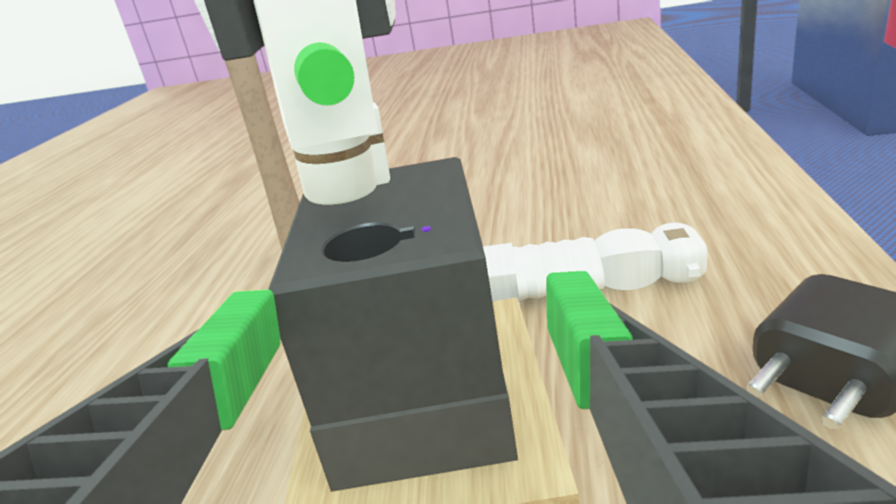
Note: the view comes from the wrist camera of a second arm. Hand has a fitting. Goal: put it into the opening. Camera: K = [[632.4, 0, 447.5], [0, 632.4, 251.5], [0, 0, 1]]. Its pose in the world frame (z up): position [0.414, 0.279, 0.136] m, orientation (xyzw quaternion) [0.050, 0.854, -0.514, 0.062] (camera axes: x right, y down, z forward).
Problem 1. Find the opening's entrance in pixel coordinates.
(362, 241)

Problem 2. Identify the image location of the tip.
(341, 189)

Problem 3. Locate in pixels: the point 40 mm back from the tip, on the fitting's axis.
(305, 18)

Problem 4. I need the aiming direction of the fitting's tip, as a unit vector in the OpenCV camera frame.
[0.11, 0.87, 0.48]

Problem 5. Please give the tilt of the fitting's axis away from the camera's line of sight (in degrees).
68 degrees

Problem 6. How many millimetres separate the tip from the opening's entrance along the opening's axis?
10.3 mm

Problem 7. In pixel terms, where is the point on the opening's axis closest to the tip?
(352, 202)

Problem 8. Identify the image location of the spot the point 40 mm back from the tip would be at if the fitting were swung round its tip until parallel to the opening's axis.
(297, 19)

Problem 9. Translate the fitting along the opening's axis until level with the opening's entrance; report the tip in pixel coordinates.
(351, 226)

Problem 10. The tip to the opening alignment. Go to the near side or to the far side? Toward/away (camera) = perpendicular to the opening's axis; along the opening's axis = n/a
Near side

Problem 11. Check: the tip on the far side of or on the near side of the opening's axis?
Far side

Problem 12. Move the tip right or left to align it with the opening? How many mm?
Right, 1.8 mm

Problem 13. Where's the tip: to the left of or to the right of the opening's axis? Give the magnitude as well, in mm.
Left, 1.8 mm

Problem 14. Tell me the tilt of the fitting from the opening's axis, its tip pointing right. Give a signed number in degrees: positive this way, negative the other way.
-2

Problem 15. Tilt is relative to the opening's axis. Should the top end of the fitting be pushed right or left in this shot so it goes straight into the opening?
Left.

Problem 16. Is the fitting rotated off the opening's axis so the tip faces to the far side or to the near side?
Far side

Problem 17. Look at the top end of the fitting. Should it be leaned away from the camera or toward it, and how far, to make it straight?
Away from the camera, 2 degrees

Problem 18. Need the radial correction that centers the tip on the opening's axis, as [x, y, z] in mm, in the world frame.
[-3.8, 9.4, 0.0]

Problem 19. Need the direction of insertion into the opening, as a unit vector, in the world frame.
[0.00, 0.00, -1.00]

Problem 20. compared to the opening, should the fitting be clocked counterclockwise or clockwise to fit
clockwise

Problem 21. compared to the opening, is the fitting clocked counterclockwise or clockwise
counterclockwise

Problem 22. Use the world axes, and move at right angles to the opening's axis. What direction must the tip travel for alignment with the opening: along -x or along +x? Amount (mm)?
-x, 3.8 mm
